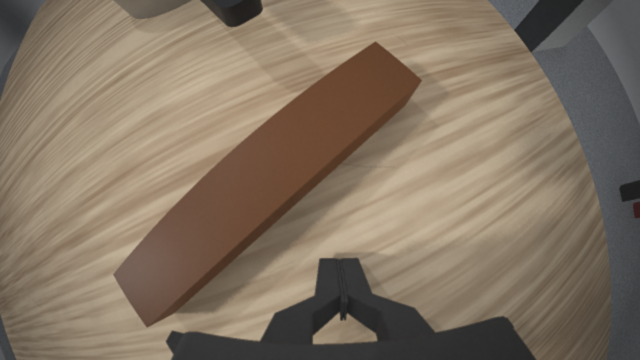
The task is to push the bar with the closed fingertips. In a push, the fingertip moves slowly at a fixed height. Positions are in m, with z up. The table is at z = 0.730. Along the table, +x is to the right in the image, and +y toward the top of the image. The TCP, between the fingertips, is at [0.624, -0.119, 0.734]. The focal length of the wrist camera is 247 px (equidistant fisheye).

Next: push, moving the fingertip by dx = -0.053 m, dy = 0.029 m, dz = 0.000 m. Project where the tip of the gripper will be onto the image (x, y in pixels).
[230, 205]

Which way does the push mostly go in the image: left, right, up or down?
left

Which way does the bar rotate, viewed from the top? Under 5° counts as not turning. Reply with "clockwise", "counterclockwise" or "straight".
clockwise
